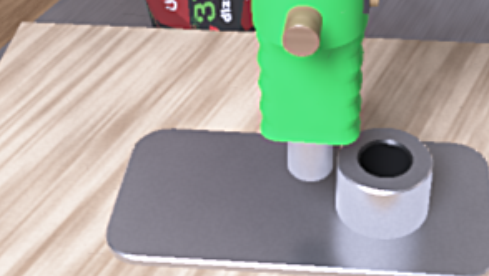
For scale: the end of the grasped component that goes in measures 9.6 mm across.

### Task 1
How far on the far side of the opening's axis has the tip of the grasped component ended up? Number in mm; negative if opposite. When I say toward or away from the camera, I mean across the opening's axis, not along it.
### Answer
-4
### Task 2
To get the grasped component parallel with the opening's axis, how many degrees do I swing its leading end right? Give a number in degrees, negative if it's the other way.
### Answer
0
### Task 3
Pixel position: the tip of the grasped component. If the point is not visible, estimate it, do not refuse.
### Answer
[310, 165]
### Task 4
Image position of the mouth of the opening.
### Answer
[385, 158]
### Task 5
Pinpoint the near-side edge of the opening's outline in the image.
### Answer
[385, 176]
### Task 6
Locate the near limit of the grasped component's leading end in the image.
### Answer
[309, 181]
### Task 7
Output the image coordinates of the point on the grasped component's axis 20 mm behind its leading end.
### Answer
[310, 93]
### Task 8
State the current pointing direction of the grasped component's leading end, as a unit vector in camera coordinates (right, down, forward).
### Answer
[0.00, 0.77, 0.64]
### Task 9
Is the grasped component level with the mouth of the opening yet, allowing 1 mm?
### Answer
Yes
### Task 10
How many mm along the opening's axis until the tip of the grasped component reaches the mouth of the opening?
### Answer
0 mm
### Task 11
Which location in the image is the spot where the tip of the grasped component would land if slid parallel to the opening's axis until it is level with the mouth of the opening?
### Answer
[310, 167]
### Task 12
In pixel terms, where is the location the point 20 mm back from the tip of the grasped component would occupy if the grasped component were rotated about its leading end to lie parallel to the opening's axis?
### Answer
[310, 93]
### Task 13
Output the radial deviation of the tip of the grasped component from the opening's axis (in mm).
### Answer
16
